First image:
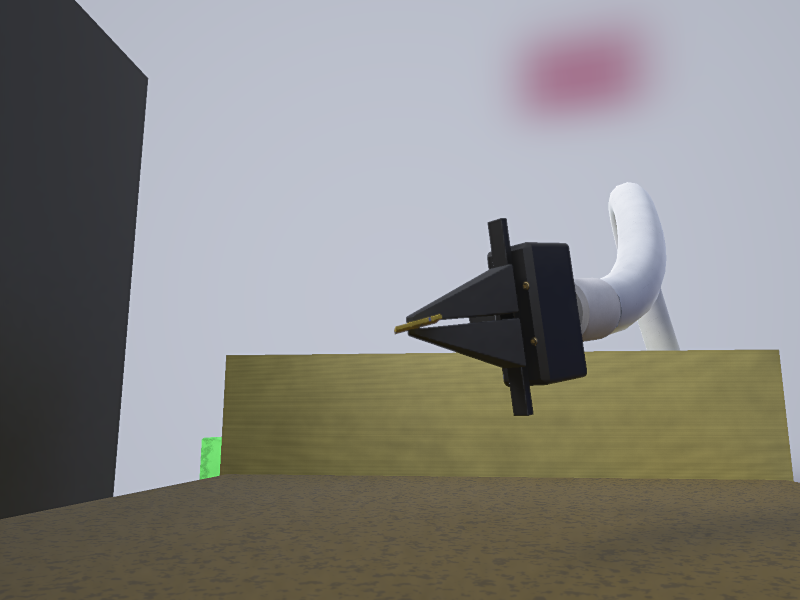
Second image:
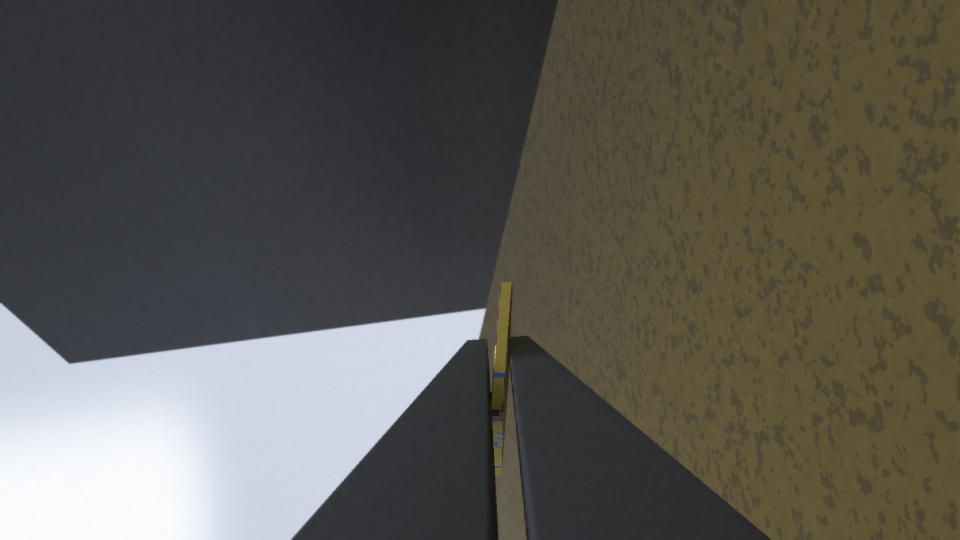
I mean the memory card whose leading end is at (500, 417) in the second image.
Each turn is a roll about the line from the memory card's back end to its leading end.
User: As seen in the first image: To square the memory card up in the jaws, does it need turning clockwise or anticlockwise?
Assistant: Clockwise

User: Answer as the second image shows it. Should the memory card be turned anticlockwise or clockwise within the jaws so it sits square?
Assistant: Anticlockwise

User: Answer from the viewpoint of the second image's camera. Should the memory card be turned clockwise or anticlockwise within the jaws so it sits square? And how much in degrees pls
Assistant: Anticlockwise, 8°
